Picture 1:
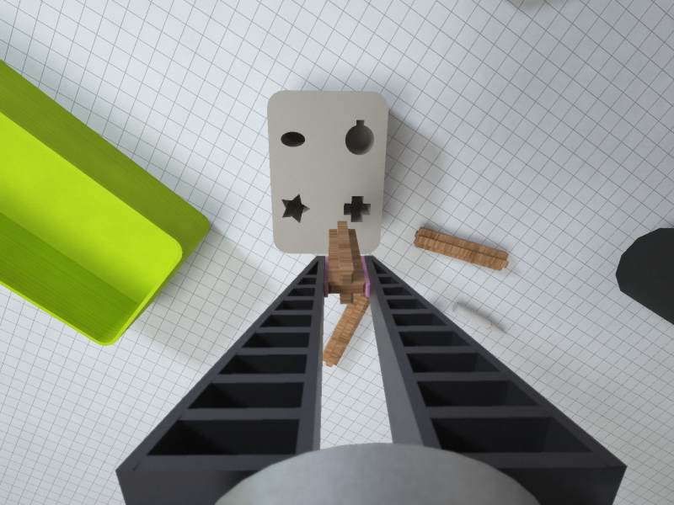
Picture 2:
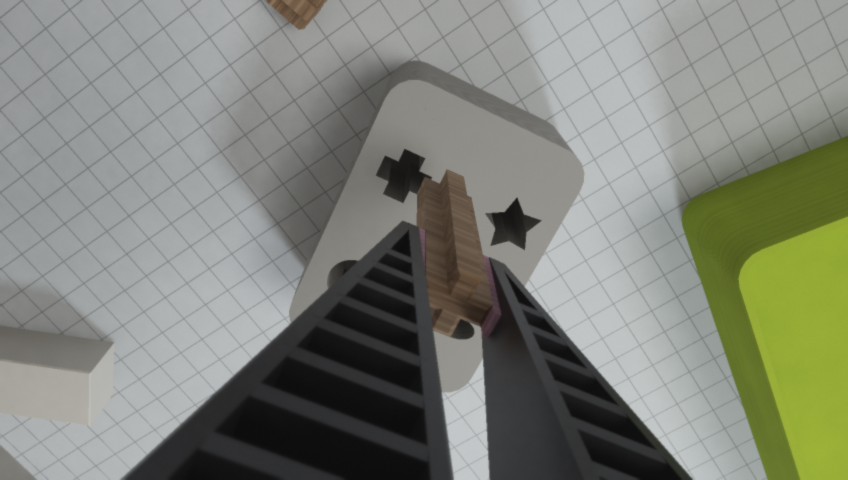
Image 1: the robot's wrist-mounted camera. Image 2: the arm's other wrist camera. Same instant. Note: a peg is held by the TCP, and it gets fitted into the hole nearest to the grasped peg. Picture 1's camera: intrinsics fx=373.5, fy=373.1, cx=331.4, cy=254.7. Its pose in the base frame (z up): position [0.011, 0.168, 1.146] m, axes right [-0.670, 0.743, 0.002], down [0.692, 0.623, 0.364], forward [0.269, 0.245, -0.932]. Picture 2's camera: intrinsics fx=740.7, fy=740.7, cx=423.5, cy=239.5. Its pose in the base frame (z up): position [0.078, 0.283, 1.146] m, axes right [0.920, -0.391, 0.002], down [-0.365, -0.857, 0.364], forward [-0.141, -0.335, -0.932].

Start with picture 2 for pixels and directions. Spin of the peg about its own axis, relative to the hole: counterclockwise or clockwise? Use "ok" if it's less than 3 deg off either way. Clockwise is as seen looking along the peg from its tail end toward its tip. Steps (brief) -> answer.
Across its tip, its midline runs from (424, 185) to (464, 202)
Matched to the hole, that would run from (424, 185) to (463, 203)
So it's rolled about 1° counterclockwise
=> ok

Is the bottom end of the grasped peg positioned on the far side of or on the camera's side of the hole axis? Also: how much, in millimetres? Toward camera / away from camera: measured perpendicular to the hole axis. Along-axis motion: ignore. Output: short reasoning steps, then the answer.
Picture 2: tip at (444, 194), hole at (403, 176)
Picture 1: tip at (342, 232), hole at (357, 209)
Let g be the gap along the axis, d the offset away from picture 2's camera, and s the offset to the right in picture 2
s ≈ 12.7 mm
In picture 2 it looks 4.3 mm out along the axis: 0.28 g + 0.96 d - 0.09 s = 4.3
In picture 1 it looks 11.0 mm out along the axis: 0.26 g - 0.95 d + 0.16 s = 11.0
Solving: g = 26.7 mm, d = -2.1 mm
=> camera's side, 2.1 mm

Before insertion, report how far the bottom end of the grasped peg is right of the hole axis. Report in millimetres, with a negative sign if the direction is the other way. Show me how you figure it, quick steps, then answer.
Tip at (444, 194), hole at (403, 176)
Gap along the axis ≈ 26.6 mm
Pushed straight in, it lands at (442, 169)
Its miss has a component of 38.1 px right
Scale that way ≈ 3.02 px/mm
Offset = 38.1 / 3.02 = 12.6 mm
=> 12.6
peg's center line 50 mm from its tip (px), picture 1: (344, 265)
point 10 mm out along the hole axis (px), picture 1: (358, 213)
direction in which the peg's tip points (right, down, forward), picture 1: [0.00, -0.36, 0.93]
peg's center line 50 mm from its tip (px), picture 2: (450, 259)
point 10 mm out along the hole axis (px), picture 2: (403, 185)
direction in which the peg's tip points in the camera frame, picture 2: [0.00, -0.36, 0.93]
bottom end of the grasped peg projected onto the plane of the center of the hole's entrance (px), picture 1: (340, 220)
